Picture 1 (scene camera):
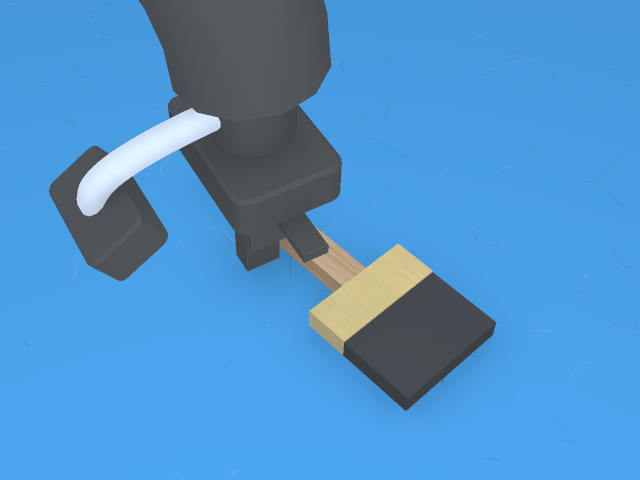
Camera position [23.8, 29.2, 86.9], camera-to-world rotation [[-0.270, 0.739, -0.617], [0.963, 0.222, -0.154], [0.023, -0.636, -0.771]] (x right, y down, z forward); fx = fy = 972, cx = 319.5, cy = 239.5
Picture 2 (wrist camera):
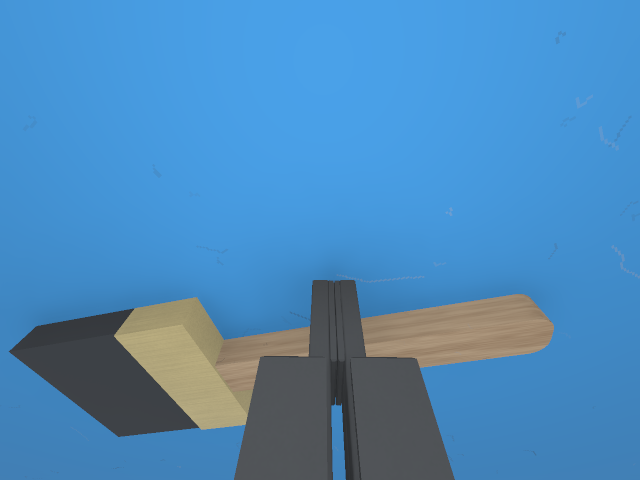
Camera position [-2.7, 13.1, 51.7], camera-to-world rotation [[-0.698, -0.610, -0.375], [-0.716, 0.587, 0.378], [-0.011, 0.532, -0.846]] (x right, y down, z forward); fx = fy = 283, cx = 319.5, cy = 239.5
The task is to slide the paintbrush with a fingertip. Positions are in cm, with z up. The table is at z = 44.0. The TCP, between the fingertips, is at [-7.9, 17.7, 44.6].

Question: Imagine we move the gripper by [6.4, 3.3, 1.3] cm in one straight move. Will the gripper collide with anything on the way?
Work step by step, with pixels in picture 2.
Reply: Path of the gripper's tip: [333, 302] to [75, 274]
Height above the table: 0.6 cm to 2.0 cm
Nothing is in the way.
Answer: No
